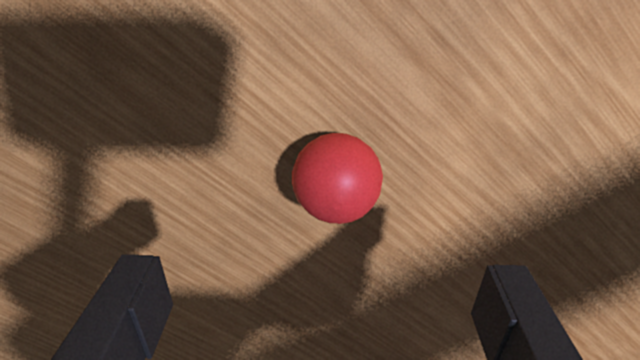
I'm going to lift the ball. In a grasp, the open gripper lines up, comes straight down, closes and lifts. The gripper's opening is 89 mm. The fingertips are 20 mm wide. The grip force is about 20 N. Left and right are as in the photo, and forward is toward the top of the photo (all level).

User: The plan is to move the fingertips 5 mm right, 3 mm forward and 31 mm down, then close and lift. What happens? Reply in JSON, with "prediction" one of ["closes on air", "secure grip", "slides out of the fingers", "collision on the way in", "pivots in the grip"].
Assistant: {"prediction": "closes on air"}

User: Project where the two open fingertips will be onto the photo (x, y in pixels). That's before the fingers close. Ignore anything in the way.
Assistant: (209, 205) and (466, 212)

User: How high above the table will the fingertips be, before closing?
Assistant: 37 mm
